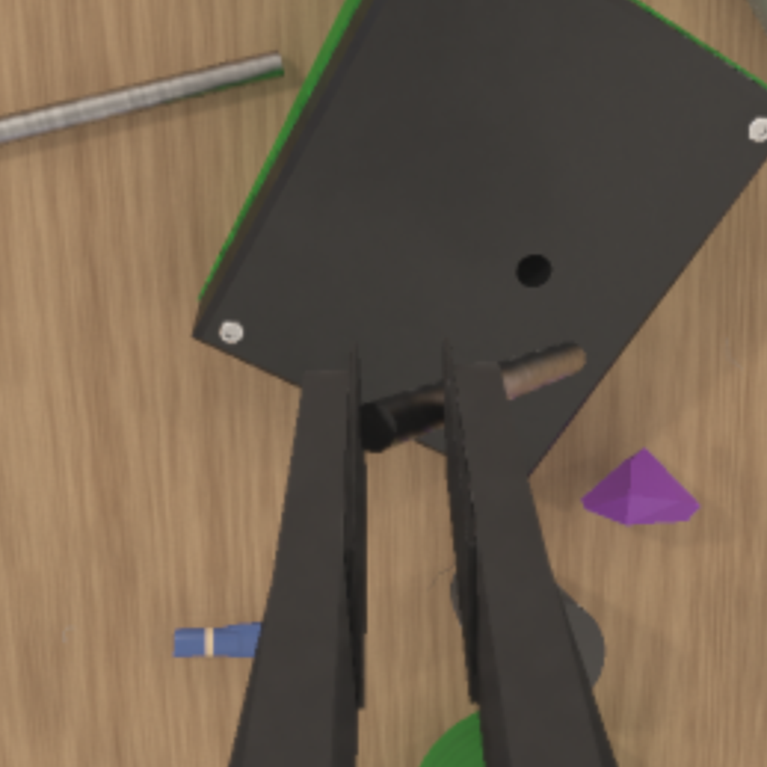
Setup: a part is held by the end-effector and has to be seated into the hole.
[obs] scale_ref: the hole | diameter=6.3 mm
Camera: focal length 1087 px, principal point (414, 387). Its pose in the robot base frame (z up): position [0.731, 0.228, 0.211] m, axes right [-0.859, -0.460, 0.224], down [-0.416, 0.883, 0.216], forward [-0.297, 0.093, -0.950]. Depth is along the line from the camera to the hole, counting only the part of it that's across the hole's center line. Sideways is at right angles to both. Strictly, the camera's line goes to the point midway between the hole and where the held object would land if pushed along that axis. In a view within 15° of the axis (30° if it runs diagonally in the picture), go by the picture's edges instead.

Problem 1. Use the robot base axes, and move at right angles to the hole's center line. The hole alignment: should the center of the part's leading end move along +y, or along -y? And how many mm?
-y, 1.8 mm

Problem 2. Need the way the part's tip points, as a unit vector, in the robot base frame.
[-0.57, -0.22, -0.79]

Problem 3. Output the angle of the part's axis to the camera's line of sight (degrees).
18 deg

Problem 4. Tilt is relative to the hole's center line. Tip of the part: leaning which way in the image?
Right

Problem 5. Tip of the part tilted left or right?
Right

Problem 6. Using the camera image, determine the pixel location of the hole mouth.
(533, 271)

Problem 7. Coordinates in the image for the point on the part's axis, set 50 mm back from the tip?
(442, 403)

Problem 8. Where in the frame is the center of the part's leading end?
(568, 357)

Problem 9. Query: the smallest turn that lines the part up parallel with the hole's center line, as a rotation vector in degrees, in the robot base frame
[-3, -33, 11]

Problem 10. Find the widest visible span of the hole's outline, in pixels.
36 px

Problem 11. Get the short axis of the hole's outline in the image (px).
33 px

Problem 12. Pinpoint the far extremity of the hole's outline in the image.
(539, 286)

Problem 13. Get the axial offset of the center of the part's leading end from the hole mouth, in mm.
27.1 mm

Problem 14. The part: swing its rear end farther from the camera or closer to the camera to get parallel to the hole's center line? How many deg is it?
farther, 31 deg

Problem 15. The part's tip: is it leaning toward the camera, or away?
away

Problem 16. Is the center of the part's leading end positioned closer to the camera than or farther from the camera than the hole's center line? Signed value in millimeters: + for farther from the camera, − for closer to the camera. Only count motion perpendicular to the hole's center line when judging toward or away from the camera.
3.2

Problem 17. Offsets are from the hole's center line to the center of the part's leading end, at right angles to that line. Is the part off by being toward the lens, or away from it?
Away from the lens, 3.2 mm.

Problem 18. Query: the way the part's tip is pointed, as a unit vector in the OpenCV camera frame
[0.41, -0.13, 0.90]

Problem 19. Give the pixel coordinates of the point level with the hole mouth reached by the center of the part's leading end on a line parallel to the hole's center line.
(540, 286)

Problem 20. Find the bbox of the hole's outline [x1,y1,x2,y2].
[516, 254, 551, 287]

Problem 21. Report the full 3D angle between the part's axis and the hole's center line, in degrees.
35 deg
